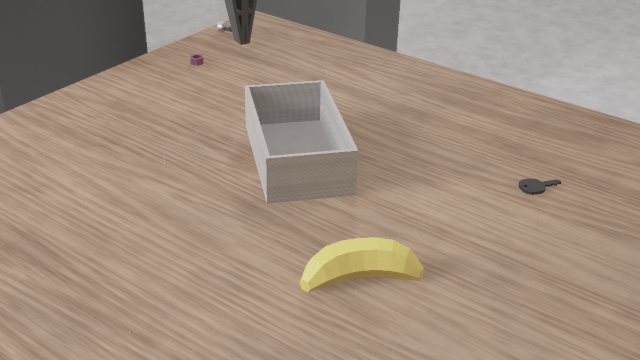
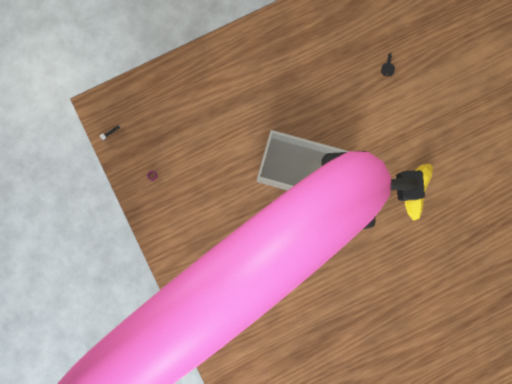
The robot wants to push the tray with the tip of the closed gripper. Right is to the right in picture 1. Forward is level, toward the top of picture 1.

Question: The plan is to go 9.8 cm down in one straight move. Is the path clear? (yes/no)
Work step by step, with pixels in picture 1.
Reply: Path of the gripper's tip: [242, 41] to [245, 141]
Height above the table: 14.9 cm to 5.1 cm
Nothing is in the way.
Answer: yes
